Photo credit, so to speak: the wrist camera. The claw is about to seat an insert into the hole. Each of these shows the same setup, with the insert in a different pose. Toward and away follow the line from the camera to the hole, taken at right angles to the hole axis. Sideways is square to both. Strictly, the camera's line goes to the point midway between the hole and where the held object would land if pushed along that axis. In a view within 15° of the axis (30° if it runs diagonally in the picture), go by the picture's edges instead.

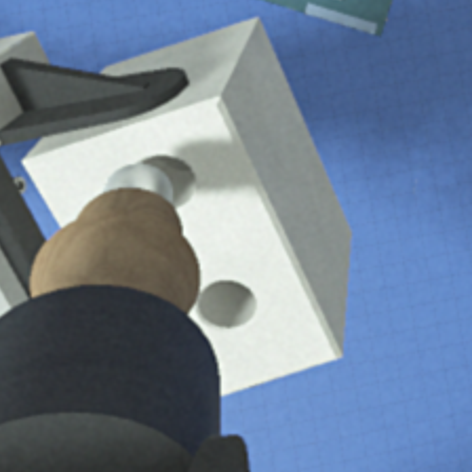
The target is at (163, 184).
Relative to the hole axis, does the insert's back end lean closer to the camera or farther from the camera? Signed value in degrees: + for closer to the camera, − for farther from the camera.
9

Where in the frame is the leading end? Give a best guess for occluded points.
(138, 192)

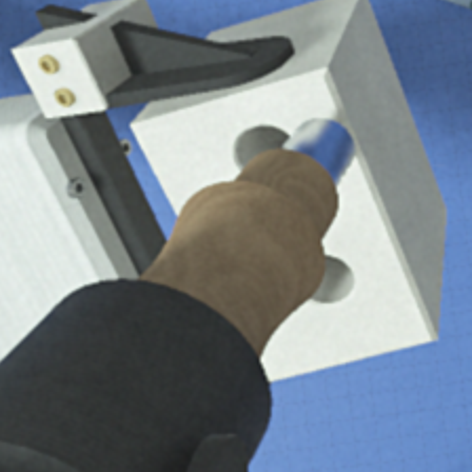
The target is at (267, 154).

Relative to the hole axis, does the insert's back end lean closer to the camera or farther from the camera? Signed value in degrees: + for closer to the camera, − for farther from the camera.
-4

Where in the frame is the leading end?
(325, 145)

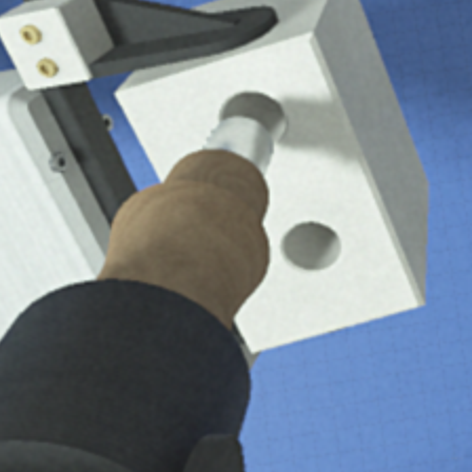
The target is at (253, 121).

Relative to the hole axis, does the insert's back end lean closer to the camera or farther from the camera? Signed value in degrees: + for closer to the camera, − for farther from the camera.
0

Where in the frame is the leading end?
(241, 145)

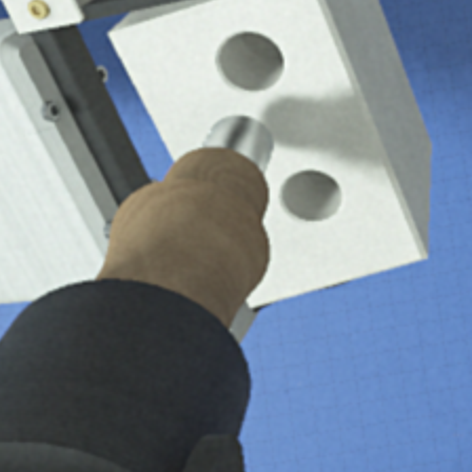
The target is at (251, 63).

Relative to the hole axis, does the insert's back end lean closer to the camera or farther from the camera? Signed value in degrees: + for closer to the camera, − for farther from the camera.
0

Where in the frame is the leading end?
(241, 142)

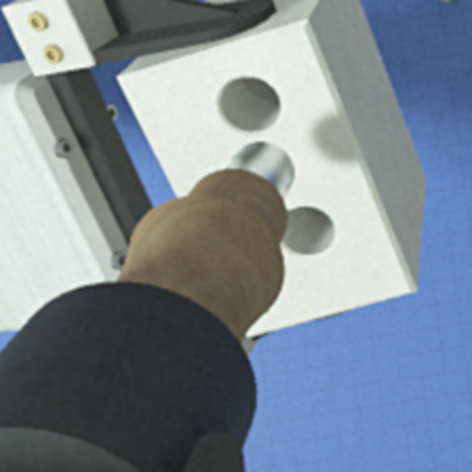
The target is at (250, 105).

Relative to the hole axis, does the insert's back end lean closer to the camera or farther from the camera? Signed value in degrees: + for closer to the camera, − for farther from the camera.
1

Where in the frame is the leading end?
(263, 169)

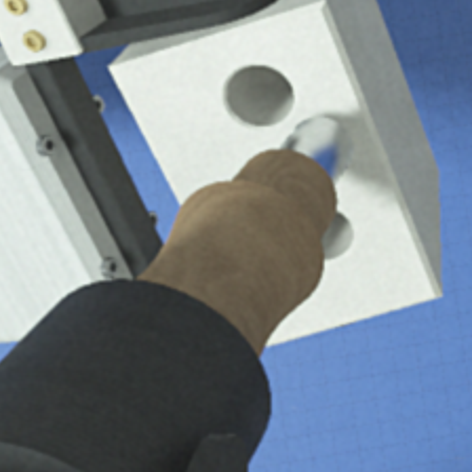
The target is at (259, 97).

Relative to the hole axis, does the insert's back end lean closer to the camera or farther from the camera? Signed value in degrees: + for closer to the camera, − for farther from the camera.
-5

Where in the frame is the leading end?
(323, 144)

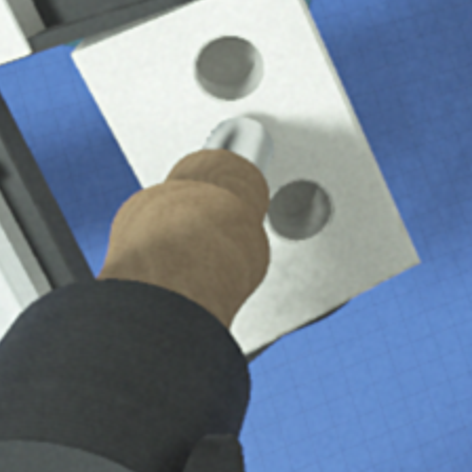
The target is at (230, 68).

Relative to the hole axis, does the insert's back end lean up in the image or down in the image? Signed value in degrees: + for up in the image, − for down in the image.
-13

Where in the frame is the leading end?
(241, 145)

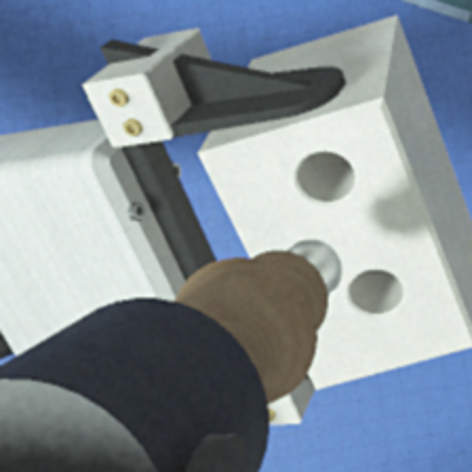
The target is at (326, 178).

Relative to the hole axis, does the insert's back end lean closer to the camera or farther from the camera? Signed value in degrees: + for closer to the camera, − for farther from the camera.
16

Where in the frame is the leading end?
(312, 268)
